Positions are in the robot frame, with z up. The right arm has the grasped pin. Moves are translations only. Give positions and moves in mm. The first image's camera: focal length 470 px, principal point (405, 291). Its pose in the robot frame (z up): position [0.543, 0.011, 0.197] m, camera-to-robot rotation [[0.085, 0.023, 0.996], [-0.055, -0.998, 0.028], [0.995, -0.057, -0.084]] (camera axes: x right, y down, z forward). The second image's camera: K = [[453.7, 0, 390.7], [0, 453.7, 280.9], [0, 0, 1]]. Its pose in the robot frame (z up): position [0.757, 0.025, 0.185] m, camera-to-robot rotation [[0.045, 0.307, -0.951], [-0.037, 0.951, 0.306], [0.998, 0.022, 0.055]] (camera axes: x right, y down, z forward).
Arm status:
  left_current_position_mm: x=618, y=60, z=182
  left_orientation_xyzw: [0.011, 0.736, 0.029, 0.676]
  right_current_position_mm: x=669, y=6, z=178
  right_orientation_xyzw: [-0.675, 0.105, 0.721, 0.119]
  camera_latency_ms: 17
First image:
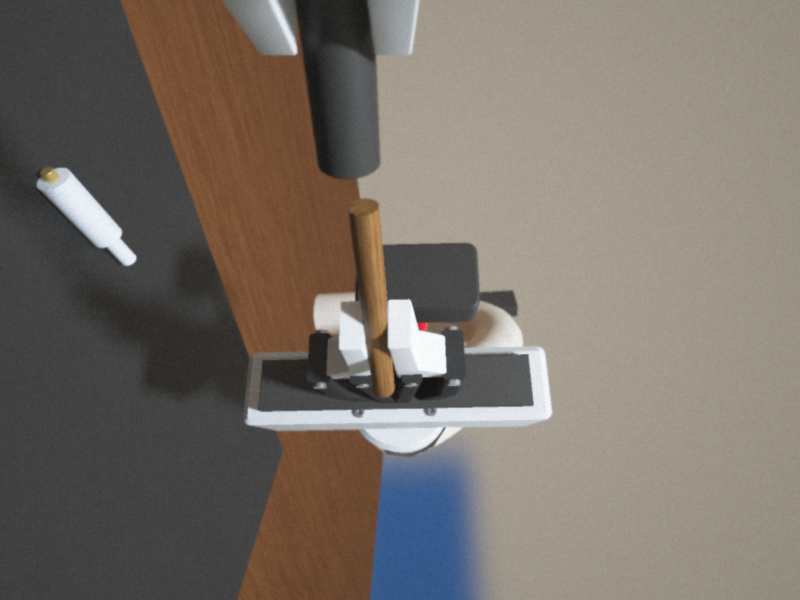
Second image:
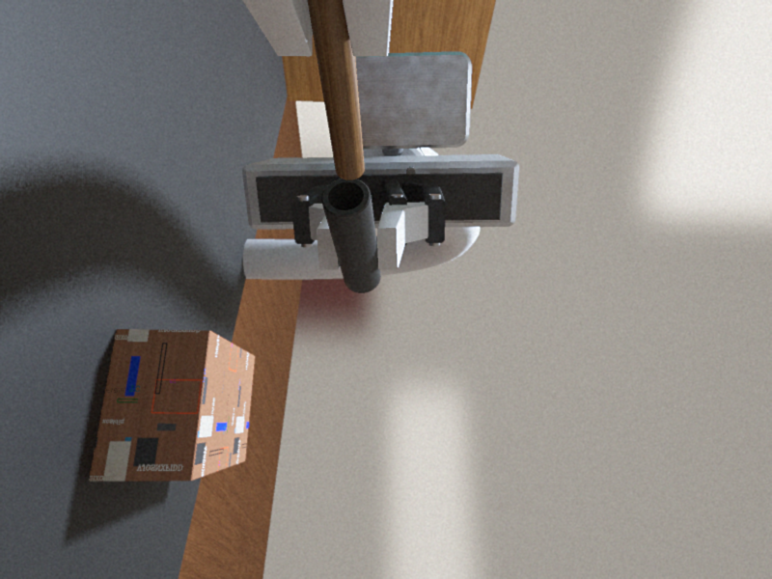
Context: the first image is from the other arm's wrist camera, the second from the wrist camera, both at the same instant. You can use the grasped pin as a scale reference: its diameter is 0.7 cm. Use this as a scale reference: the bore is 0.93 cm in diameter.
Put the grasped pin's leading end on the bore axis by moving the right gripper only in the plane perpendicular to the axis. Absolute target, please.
x=669, y=6, z=176
